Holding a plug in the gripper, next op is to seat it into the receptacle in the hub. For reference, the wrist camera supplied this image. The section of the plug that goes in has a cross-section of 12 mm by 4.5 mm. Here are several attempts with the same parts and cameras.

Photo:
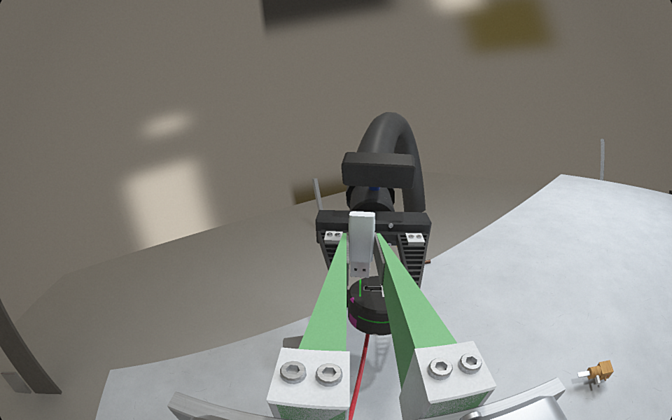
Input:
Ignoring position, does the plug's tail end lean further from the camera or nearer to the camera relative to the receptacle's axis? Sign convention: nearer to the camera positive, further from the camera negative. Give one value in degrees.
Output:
0

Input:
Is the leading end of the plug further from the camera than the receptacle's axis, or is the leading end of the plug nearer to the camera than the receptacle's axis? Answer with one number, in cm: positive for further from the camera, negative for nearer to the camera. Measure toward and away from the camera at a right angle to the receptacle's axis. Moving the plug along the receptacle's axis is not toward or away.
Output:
-1.0

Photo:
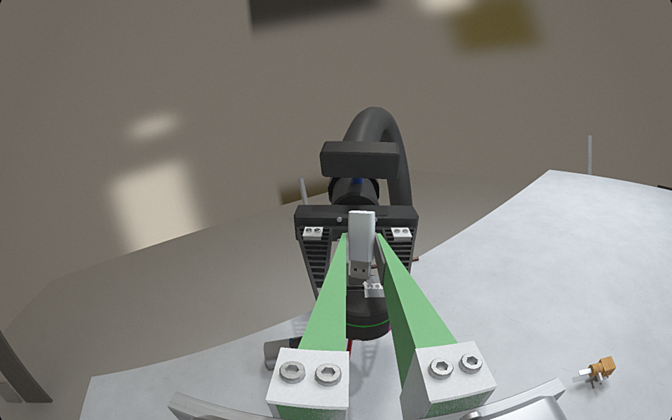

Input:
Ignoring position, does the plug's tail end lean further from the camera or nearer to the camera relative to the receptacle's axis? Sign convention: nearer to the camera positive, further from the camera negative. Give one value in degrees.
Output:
-9

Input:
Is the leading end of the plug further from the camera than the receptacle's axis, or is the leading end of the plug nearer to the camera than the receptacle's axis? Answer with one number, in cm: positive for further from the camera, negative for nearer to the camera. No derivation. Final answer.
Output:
0.3

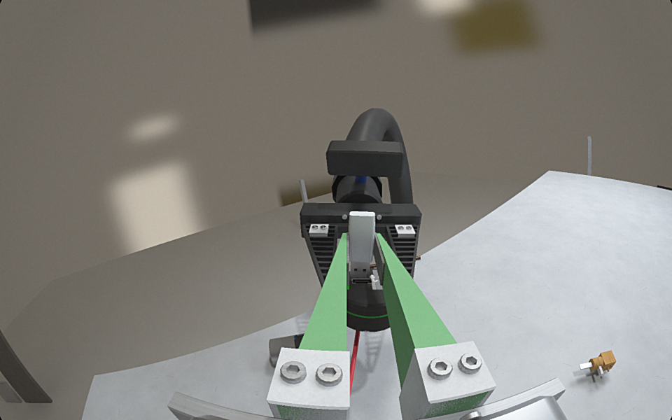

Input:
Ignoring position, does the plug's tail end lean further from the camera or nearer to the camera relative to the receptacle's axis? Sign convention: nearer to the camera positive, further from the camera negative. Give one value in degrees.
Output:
-1

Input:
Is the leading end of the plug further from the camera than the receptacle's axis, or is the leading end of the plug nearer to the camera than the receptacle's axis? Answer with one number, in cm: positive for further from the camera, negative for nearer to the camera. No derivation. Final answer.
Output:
0.0

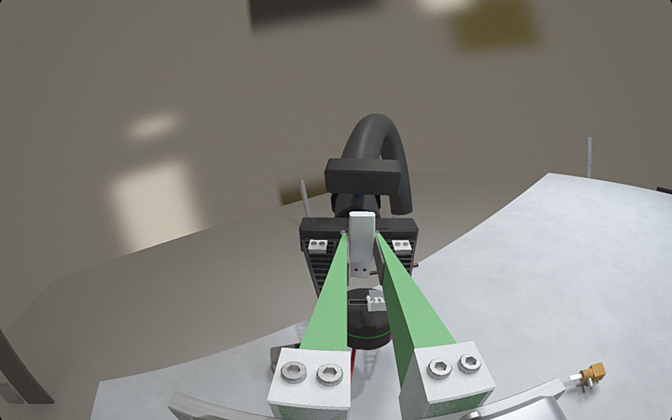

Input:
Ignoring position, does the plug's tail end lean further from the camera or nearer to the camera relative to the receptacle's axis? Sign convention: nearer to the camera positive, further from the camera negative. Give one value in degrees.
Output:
0

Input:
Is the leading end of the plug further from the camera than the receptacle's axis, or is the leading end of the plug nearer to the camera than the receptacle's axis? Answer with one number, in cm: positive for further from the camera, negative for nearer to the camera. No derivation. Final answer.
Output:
0.0

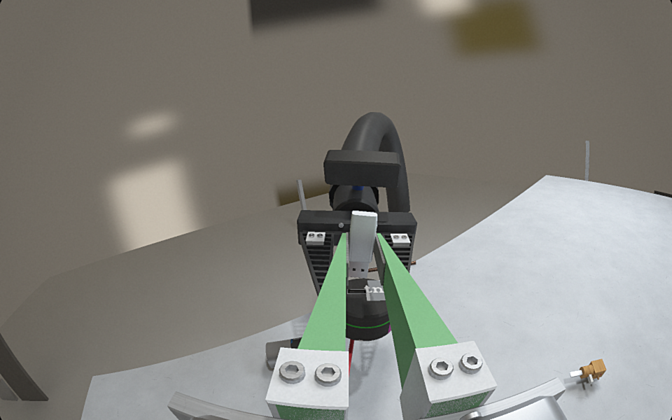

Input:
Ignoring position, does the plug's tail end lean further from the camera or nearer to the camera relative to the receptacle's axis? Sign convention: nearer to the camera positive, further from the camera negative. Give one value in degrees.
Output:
-2

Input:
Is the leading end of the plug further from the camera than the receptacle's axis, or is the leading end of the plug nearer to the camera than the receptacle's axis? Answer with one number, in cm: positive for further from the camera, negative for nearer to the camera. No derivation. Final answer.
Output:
-0.2

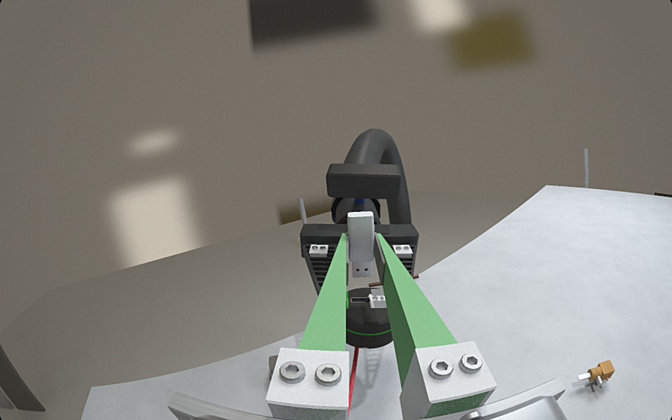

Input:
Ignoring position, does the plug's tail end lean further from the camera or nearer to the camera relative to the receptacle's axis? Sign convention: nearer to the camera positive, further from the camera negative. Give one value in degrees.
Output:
5

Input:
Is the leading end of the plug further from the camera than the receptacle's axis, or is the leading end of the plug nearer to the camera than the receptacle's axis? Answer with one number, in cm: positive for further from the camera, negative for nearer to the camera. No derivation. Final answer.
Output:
0.0

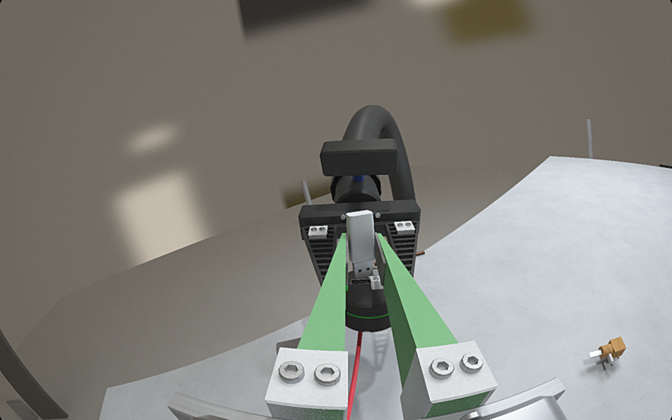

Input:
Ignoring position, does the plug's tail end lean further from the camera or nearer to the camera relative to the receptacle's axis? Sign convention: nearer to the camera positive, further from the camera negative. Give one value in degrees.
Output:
-3

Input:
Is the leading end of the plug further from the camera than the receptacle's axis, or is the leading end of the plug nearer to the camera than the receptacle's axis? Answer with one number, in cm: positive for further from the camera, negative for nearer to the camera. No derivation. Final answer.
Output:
-0.1
